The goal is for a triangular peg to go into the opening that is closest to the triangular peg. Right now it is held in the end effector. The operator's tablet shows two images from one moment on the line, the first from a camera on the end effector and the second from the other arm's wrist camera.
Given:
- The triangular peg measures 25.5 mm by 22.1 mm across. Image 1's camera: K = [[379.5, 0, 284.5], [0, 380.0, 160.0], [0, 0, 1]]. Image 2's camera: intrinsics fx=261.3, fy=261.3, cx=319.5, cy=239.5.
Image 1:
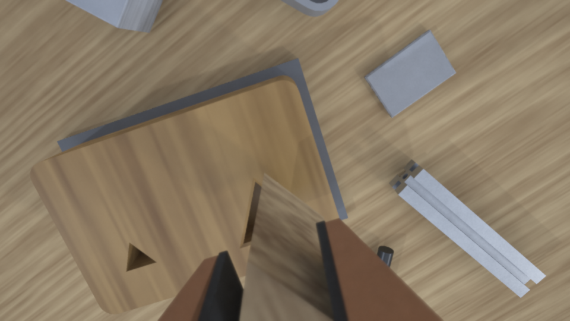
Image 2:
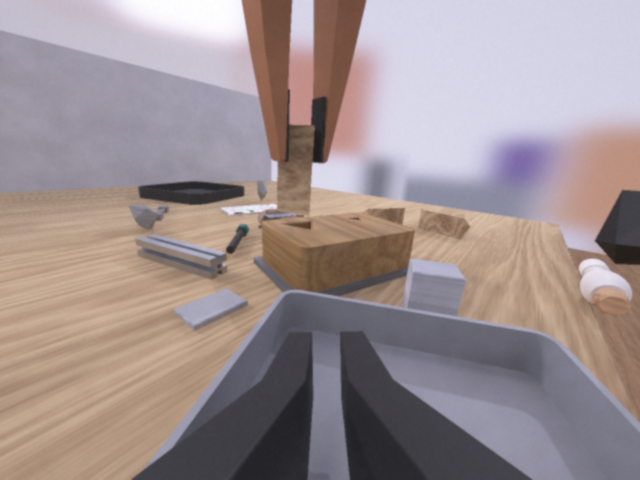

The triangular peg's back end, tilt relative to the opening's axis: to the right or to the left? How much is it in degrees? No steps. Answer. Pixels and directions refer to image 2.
Right, 1°
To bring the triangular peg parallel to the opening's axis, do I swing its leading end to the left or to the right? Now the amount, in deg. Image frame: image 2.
Right, 1°
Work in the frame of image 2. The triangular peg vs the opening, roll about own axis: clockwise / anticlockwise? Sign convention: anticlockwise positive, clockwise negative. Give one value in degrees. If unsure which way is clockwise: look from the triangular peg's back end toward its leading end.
3
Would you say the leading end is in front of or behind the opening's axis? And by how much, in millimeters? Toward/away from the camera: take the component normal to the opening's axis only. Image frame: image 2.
In front, 8.6 mm
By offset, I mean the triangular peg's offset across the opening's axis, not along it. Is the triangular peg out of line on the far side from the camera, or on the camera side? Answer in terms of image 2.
On the camera side, 8.6 mm.
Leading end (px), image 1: (281, 211)
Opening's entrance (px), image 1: (268, 218)
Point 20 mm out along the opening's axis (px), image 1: (266, 243)
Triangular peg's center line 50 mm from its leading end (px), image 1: (277, 304)
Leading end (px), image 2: (297, 211)
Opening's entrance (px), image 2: (301, 224)
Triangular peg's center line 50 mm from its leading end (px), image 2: (300, 135)
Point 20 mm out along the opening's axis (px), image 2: (302, 197)
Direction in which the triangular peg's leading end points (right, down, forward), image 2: [-0.07, 0.95, 0.31]
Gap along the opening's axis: 11.6 mm
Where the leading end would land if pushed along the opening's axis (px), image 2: (297, 227)
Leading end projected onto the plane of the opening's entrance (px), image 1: (281, 198)
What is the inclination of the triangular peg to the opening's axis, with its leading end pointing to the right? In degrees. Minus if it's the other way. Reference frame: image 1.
1
